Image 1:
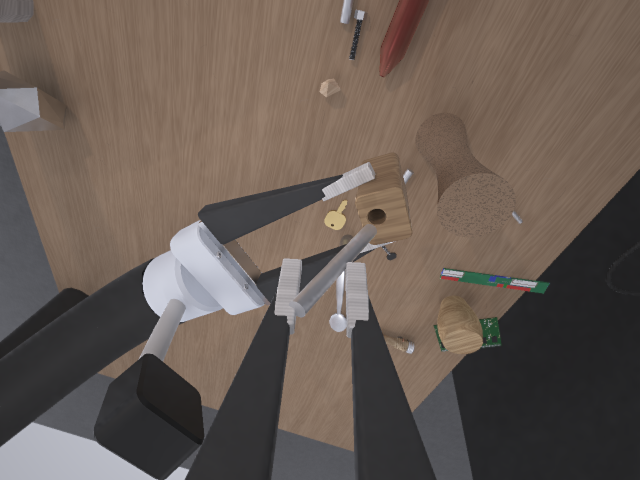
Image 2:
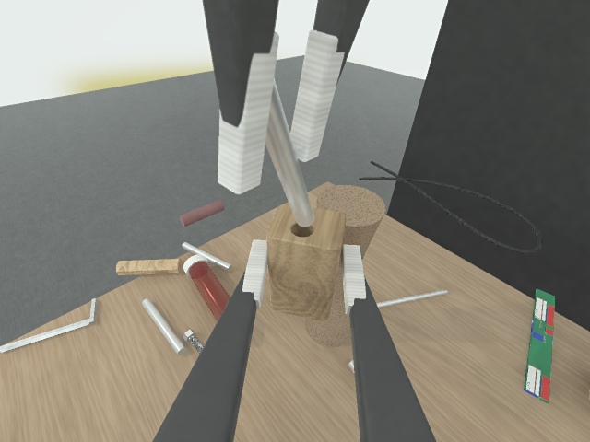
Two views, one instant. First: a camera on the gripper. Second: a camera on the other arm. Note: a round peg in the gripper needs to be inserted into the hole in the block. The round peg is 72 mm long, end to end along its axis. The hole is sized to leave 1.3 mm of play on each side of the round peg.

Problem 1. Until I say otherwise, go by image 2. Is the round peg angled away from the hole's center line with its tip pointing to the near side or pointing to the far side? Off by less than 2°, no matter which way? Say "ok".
far side
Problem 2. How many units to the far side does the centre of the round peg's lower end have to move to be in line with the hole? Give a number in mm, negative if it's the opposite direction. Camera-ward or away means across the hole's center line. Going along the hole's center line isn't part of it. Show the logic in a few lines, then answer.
Image 2: tip at (305, 218), hole at (302, 228)
Image 1: tip at (370, 230), hole at (377, 217)
Let g be the gap along the axis, d the offset away from image 2's camera, and s the offset to the right in image 2
s ≈ 1.2 mm
In image 2 it looks 4.2 mm out along the axis: 0.75 g + 0.66 d = 4.2
In image 1 it looks -3.6 mm across the axis (right is positive): 0.9 d + 0.44 s = -3.6
Solving: g = 9.6 mm, d = -4.6 mm
So: 4.6
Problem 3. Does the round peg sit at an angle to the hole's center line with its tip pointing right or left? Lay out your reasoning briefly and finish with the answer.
Tip at (305, 218)
50 mm back along its center line: (275, 131)
If it were straight, that would be at (311, 101)
The difference has a component of 33.2 px left
At about 3.21 px/mm, that's 33.2 / 3.21 = 10.3 mm
Its rear end leans asin(10.3 / 50) = 12° that way, so its tip points right
So: right
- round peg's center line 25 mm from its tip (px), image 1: (350, 252)
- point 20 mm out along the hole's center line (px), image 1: (376, 236)
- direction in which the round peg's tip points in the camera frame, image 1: [0.53, -0.47, 0.71]
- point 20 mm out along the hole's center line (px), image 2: (304, 193)
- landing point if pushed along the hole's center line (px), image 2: (304, 234)
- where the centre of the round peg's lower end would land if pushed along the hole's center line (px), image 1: (370, 221)
